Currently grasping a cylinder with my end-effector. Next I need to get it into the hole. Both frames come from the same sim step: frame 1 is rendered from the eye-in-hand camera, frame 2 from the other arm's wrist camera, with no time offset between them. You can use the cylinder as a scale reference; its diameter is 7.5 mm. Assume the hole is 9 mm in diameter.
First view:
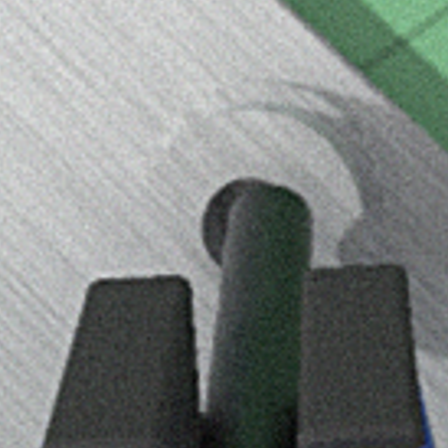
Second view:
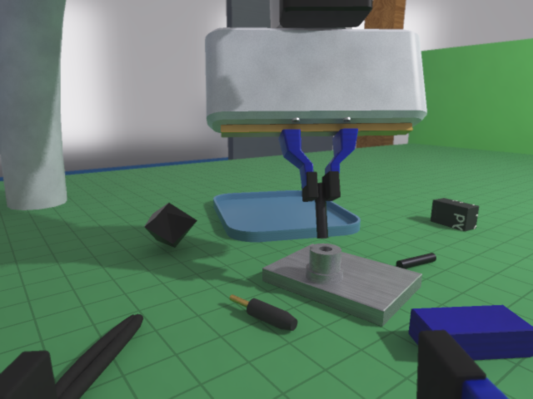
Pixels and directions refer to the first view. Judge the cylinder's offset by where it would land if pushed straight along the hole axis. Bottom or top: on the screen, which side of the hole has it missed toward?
top
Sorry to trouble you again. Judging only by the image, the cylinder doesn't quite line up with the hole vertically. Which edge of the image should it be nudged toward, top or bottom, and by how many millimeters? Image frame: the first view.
Bottom, 1.5 mm
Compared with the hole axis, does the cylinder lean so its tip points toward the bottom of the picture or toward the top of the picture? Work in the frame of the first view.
up
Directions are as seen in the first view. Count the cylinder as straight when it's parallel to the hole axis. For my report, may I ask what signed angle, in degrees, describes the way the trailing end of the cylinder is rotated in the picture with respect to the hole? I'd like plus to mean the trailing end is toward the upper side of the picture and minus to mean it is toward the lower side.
-21.7°
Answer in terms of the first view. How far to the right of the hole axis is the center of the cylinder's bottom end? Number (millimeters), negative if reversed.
2.6
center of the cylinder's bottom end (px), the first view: (270, 223)
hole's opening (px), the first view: (249, 227)
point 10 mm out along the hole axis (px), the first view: (239, 244)
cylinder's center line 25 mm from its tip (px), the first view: (257, 408)
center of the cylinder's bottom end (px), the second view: (322, 238)
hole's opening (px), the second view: (325, 248)
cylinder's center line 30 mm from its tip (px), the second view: (320, 194)
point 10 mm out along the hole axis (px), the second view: (326, 234)
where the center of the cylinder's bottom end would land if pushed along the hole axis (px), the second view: (322, 249)
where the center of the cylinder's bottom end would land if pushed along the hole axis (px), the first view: (276, 210)
